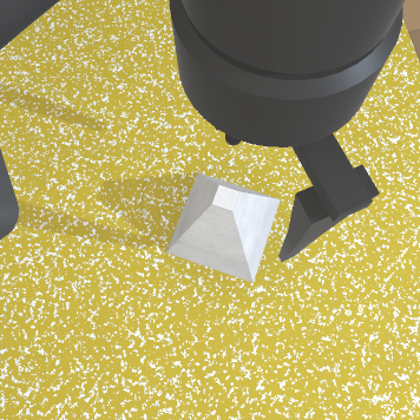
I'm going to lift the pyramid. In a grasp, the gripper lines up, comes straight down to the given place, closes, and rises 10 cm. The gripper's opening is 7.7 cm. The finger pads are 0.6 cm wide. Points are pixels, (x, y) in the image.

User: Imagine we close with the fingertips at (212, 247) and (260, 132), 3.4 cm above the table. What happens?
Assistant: It's held firmly, and lifts cleanly.
